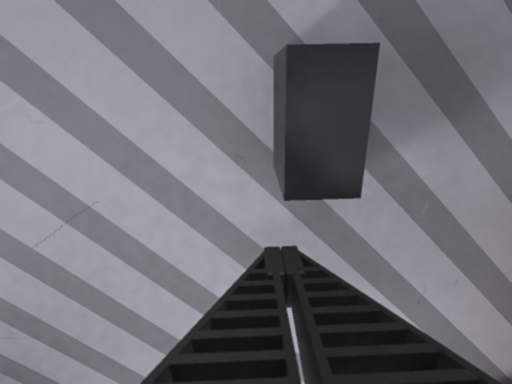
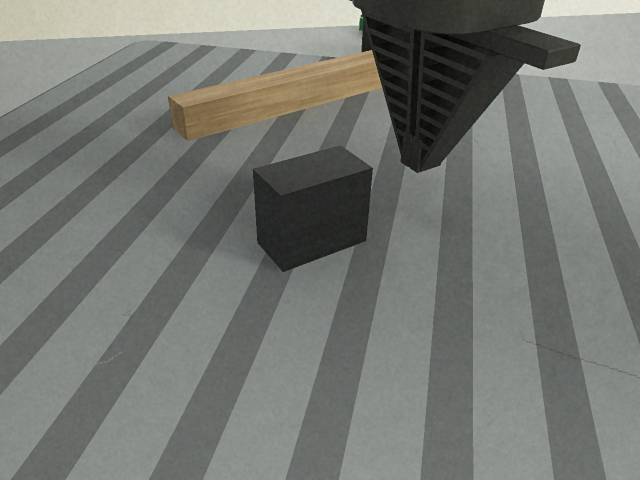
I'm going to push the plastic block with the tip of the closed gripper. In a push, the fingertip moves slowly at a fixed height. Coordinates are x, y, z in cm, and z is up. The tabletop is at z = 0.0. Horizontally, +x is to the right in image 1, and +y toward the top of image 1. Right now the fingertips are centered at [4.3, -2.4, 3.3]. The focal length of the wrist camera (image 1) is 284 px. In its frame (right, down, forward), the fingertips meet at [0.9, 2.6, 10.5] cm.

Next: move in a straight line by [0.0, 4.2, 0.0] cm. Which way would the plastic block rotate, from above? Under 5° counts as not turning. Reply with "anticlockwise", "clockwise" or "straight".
clockwise

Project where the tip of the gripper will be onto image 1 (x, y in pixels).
[284, 151]

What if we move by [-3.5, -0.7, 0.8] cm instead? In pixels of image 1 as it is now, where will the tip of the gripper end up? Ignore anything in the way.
[183, 293]

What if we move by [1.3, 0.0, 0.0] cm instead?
[315, 261]

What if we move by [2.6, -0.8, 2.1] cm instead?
[368, 320]

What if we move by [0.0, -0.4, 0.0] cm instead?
[280, 271]

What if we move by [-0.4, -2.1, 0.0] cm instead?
[268, 307]
